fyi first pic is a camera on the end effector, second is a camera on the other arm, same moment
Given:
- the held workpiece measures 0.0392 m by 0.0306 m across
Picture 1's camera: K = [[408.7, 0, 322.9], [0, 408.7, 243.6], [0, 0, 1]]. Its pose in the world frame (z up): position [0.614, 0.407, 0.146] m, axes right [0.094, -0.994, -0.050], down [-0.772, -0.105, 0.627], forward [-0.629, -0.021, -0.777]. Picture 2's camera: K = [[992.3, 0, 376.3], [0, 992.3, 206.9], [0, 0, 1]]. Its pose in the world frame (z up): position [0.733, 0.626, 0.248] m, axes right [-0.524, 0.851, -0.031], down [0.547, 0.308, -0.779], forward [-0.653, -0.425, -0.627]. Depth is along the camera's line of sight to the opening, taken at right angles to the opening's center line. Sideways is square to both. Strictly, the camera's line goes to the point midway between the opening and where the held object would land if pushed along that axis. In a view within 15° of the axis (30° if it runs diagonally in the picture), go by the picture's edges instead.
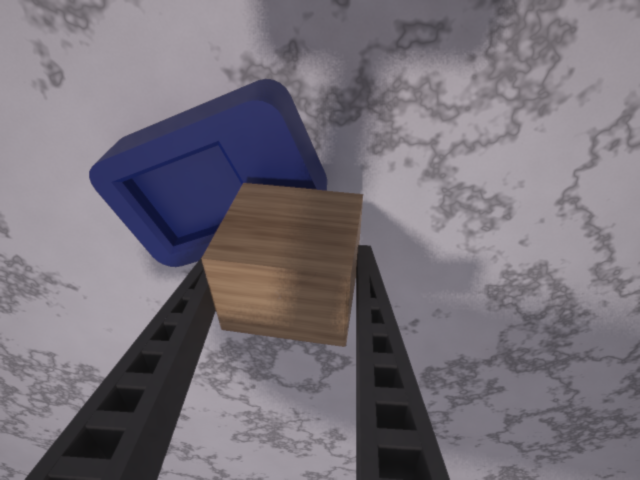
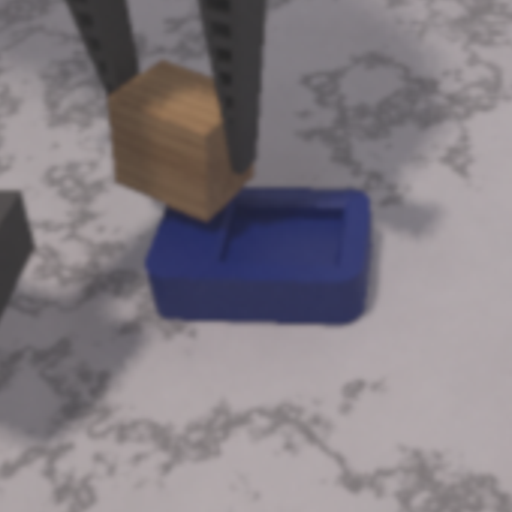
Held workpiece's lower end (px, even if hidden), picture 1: (304, 223)
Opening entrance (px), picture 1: (191, 203)
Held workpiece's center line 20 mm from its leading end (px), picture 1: (291, 263)
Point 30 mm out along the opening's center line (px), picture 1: (162, 258)
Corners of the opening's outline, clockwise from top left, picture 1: (119, 185), (216, 147), (261, 221), (171, 249)
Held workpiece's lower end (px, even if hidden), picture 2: (185, 181)
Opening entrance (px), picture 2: (282, 230)
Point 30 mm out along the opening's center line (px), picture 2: (274, 160)
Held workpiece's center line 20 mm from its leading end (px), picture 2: (183, 136)
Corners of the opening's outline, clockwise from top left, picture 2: (234, 200), (343, 203), (334, 261), (217, 258)
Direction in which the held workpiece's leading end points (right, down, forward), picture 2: [-0.09, 0.77, 0.63]
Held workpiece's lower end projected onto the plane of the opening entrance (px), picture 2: (188, 196)
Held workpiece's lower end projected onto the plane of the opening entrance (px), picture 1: (305, 212)

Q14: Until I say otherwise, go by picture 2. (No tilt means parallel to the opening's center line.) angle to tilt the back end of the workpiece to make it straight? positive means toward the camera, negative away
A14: -2°

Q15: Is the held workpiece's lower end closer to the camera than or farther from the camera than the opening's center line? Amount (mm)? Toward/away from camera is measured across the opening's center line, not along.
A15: 27.2 mm farther

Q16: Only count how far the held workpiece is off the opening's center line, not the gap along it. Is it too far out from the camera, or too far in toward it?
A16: Too far out from the camera, 27.2 mm.

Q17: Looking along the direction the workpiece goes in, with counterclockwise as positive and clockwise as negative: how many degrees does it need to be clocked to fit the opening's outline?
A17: 22°

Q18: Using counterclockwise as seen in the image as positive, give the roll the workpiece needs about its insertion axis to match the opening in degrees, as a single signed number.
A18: 22
